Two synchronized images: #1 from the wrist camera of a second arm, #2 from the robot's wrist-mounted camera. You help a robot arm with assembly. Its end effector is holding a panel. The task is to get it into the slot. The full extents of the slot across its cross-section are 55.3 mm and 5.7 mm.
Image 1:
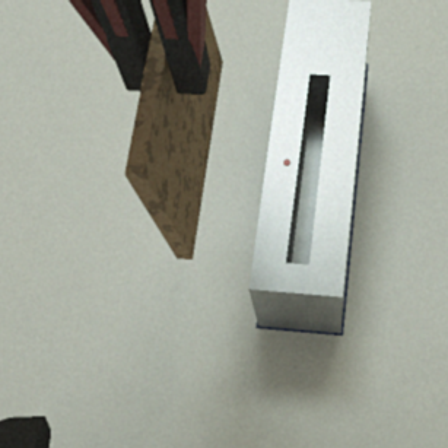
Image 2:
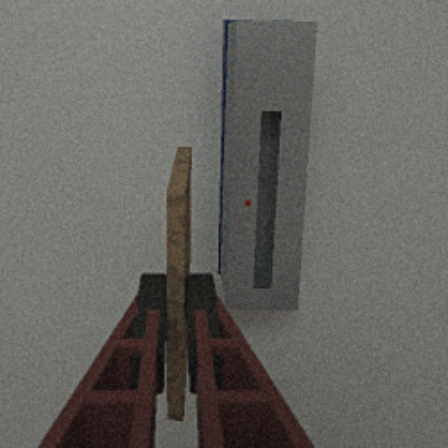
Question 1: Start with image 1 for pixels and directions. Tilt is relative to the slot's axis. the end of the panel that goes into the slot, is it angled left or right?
right
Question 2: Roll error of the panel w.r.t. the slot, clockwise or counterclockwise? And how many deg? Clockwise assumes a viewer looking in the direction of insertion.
counterclockwise, 1°
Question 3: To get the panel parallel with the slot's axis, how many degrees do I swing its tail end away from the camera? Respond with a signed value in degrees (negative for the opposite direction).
1
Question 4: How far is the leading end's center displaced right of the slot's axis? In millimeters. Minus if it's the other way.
-25.7
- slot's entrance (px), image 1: (309, 164)
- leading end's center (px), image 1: (201, 156)
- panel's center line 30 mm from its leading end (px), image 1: (166, 71)
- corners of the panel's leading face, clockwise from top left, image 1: (208, 62), (223, 62), (193, 260), (177, 259)
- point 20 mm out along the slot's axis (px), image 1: (307, 113)
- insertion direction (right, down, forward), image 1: [0.04, 0.32, 0.95]
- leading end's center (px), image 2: (184, 239)
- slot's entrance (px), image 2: (266, 203)
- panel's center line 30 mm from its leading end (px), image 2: (177, 297)
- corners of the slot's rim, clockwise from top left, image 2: (261, 111), (281, 111), (271, 288), (253, 288)
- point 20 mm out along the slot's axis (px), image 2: (280, 228)
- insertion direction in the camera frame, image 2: [0.00, -0.20, 0.98]
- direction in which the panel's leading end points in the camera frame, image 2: [0.06, -0.23, 0.97]
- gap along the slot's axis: 11.0 mm
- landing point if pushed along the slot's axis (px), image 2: (183, 224)
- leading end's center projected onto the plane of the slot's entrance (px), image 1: (208, 181)
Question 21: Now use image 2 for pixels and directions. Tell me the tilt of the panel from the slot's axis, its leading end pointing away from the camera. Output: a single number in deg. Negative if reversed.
-1
